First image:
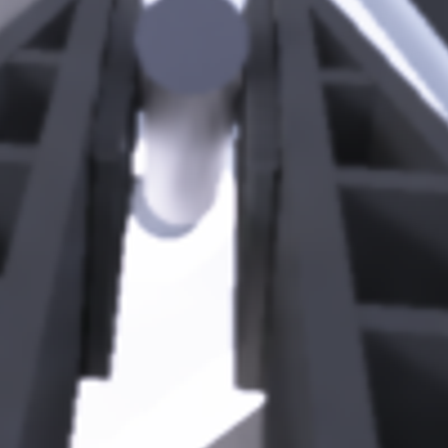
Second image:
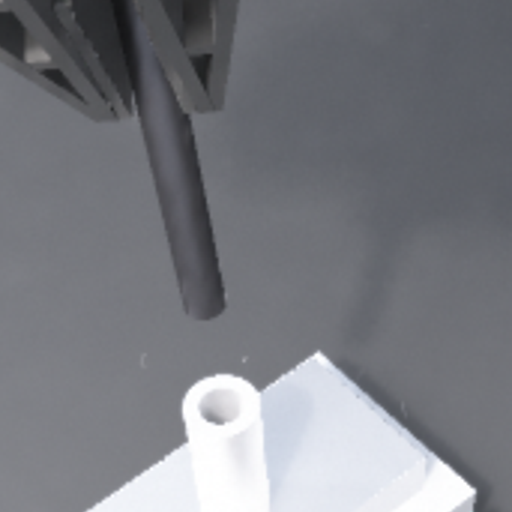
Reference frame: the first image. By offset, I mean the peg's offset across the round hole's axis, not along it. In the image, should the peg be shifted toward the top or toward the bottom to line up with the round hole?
Toward the top

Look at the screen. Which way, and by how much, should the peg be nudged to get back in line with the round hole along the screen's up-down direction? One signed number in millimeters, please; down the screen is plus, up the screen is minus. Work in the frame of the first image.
-1.0 mm

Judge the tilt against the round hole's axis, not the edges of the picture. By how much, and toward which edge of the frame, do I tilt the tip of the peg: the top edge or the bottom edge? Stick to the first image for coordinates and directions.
3° toward the top edge

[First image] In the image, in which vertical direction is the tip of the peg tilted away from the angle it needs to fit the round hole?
Down

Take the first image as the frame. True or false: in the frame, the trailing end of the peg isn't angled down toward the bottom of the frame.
True

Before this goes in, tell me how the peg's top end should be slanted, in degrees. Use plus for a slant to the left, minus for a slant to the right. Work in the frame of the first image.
-3°

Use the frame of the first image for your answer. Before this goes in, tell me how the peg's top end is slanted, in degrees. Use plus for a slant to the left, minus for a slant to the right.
+3°

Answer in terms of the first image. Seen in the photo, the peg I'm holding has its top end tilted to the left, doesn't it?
Yes
